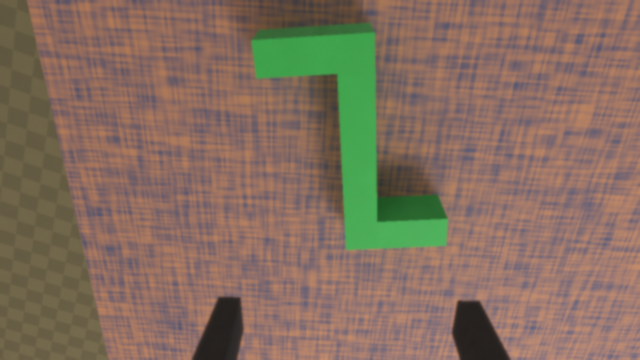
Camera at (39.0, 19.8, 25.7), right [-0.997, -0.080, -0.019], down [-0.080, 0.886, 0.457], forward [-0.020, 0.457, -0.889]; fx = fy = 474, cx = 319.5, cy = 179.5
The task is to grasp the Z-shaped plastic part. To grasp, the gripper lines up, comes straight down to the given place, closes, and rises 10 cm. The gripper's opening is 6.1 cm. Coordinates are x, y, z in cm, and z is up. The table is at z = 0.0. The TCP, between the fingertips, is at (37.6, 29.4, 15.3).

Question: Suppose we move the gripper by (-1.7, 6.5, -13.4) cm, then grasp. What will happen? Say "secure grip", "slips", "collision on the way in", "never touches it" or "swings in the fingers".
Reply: collision on the way in

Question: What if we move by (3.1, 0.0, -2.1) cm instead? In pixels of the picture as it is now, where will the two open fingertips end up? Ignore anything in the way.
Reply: (159, 261) and (346, 264)

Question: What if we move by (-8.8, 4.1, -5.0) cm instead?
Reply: (467, 319) and (611, 321)
